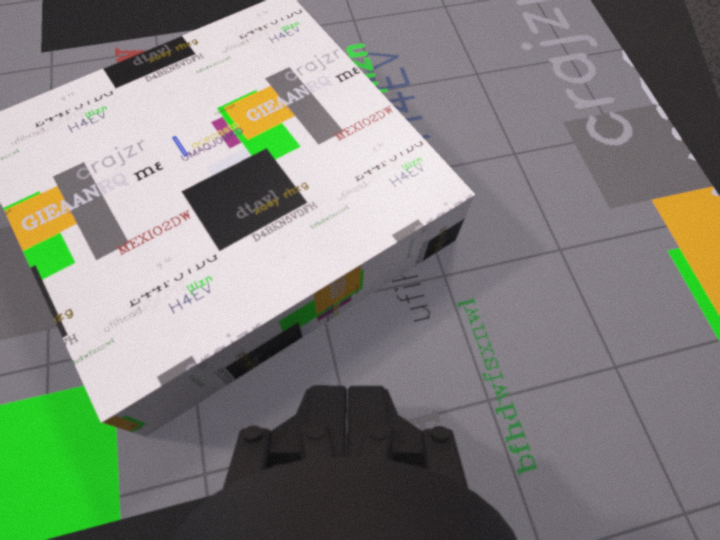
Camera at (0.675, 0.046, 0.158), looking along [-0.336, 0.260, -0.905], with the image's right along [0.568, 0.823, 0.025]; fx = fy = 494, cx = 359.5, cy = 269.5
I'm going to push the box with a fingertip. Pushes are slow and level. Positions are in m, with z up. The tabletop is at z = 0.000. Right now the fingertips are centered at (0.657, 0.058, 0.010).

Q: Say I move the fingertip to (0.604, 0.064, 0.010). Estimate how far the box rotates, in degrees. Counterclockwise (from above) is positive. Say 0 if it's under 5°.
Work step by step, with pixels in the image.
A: The push goes from (347, 418) to (270, 271).
In the image, it goes mostly up.
The center of mass is at (225, 186). Projected to the push's height, it's at (228, 195).
The push's line passes through the center of mass.
Pushing up, through the center of mass, slides it with almost no turn.
Answer: 0
